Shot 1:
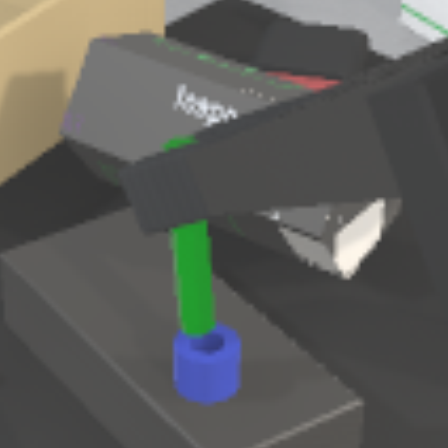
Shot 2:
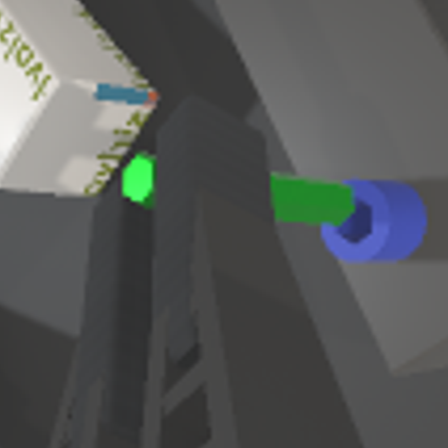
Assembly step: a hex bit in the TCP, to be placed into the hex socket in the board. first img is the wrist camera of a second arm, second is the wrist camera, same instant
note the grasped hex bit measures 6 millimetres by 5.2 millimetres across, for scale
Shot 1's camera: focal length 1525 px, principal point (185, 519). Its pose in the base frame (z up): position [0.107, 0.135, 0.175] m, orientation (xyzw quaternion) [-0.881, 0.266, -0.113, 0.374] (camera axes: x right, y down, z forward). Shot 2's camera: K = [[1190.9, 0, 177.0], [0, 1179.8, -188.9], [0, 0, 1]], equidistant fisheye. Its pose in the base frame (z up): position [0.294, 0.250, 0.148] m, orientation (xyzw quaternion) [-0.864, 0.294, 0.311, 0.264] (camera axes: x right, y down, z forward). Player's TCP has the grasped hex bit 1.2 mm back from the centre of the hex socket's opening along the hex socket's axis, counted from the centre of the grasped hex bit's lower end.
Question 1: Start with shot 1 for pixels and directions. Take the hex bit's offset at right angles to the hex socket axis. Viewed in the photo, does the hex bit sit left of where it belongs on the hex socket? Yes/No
Yes
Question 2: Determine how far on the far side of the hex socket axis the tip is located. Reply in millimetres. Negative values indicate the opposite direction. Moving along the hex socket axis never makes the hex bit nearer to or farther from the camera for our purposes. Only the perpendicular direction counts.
2.2
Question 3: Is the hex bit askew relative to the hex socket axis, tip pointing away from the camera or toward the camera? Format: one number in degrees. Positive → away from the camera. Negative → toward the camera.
-3
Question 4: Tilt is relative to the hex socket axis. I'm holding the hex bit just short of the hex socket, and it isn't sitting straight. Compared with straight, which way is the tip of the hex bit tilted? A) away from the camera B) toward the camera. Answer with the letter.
B
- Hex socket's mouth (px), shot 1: (207, 342)
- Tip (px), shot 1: (197, 328)
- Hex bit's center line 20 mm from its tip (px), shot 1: (187, 219)
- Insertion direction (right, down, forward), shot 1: [0.00, 0.72, 0.69]
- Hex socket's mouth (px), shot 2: (354, 220)
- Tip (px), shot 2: (339, 202)
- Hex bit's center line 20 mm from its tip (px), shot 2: (223, 189)
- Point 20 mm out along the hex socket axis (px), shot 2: (250, 218)
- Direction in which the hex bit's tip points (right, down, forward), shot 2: [0.74, 0.30, 0.60]
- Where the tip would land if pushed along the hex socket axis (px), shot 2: (344, 203)
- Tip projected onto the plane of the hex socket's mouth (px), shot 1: (197, 334)
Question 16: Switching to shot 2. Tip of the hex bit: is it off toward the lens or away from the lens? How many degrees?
Toward the lens, 4°
